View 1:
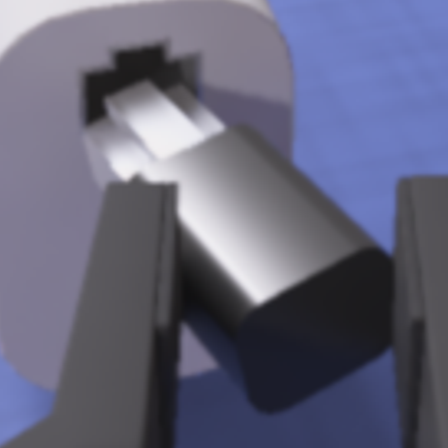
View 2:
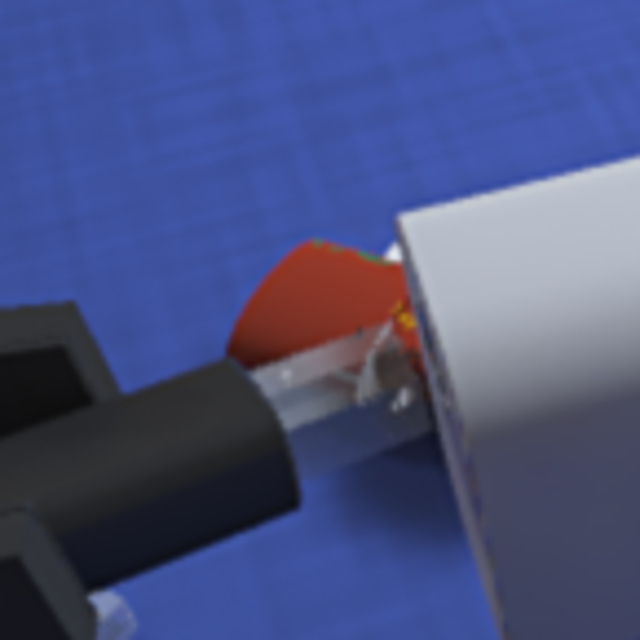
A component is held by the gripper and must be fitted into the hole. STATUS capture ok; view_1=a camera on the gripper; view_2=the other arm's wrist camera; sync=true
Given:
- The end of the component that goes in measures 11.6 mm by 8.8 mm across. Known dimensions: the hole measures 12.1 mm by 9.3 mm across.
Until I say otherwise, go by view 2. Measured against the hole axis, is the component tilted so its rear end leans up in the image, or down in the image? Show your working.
Tip at (404, 377)
30 mm back along its center line: (121, 487)
If it were straight, that would be at (109, 453)
The difference has a component of 35.5 px down in the image
At about 10.2 px/mm, that's 35.5 / 10.2 = 3.5 mm
Its rear end leans asin(3.5 / 30) = 7° that way, so its tip points up in the image
So: Down
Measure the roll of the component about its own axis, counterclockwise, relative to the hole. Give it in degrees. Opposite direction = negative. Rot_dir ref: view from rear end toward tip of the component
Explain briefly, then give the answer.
Across its tip, its midline runs from (397, 341) to (411, 411)
Matched to the hole, that would run from (400, 345) to (408, 407)
So it's rolled about 10° counterclockwise
So: +10
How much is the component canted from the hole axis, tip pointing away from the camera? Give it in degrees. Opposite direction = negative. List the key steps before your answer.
If it were straight, the component would be seen about 88° from end-on
It's seen about 75° from end-on
Its rear end leans 88 - 75 = 13° towards the camera, so its tip points away from the camera
So: +13
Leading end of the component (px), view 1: (137, 130)
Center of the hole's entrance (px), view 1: (141, 92)
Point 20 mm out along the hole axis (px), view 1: (175, 200)
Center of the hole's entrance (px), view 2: (433, 358)
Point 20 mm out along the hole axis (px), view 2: (237, 408)
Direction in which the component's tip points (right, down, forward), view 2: [0.84, -0.37, 0.41]
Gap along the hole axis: 3.2 mm
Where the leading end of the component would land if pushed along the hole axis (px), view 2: (435, 369)
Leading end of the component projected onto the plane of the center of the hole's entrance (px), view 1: (132, 114)
